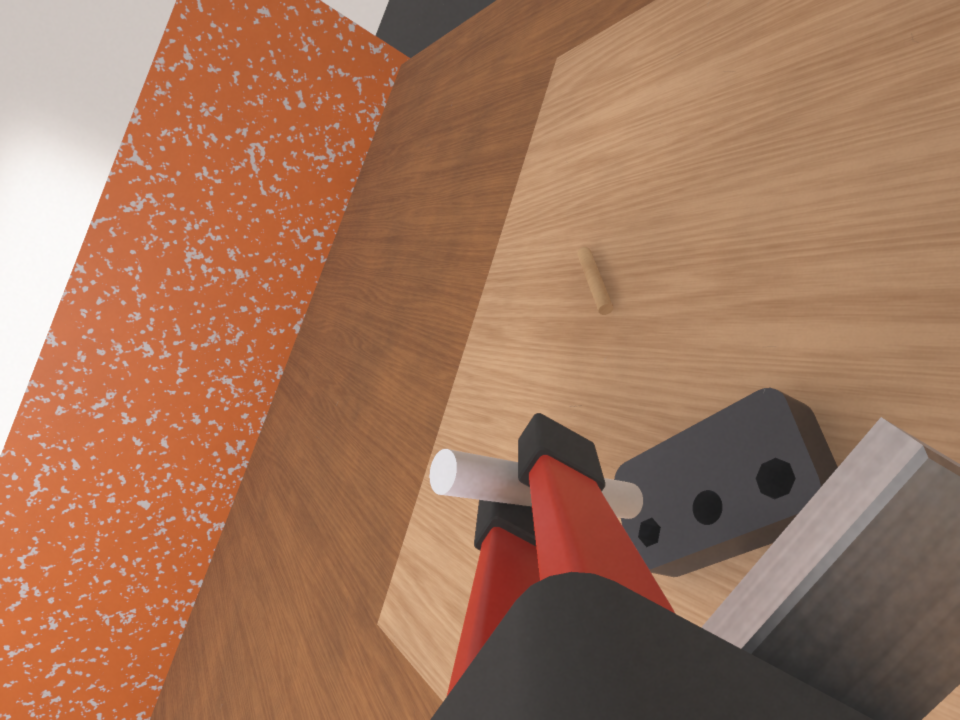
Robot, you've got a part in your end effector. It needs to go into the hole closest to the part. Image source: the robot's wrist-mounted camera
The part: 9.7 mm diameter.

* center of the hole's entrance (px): (707, 507)
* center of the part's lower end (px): (628, 500)
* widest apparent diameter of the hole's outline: 35 px
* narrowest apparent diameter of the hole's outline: 30 px
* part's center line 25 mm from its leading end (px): (565, 490)
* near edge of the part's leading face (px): (642, 504)
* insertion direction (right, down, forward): [0.81, 0.31, 0.50]
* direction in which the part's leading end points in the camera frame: [0.77, 0.23, 0.59]
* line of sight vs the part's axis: 38 deg
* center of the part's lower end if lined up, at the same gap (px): (639, 486)
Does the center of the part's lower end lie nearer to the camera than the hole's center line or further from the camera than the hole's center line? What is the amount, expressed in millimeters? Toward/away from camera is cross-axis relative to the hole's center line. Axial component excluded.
2.7 mm further
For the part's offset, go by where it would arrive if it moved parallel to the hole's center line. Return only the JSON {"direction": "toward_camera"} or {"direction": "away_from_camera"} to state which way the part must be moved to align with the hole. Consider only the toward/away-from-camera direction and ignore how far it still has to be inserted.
{"direction": "toward_camera"}
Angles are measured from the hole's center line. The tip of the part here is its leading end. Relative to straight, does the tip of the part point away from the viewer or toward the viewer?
away
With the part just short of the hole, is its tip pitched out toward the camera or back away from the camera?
Back away from the camera
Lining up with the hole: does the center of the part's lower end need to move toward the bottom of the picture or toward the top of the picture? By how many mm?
4.4 mm up
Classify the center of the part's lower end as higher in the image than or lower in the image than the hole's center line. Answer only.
lower
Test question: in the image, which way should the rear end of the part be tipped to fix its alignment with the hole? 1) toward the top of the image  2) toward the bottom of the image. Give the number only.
1
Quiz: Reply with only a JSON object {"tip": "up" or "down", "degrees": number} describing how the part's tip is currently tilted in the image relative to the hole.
{"tip": "up", "degrees": 4}
